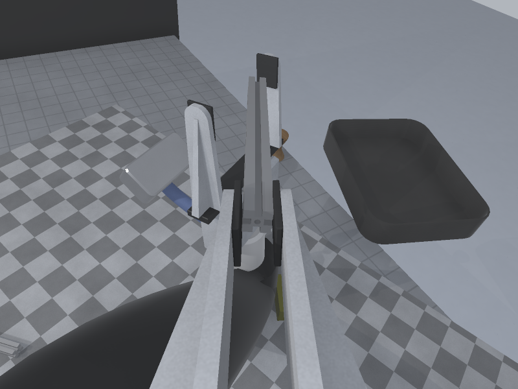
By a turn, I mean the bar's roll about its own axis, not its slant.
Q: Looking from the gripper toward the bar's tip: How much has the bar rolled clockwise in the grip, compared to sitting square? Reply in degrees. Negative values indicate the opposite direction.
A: 6
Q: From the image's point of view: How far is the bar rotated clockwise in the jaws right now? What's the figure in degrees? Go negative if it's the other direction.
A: 6
